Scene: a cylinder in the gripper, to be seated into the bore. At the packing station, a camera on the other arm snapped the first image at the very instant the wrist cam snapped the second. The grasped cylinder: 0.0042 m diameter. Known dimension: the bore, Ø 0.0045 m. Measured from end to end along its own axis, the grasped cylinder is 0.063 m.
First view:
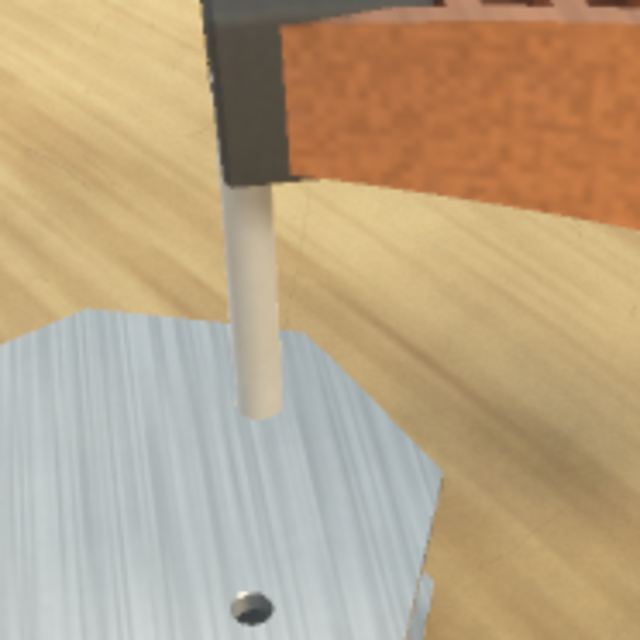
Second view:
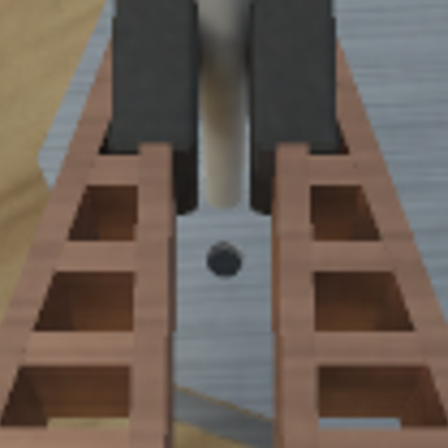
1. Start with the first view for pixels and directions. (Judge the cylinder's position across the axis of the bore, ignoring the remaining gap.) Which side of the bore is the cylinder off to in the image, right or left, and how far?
Right, 2.3 mm
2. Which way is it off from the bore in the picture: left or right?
Right
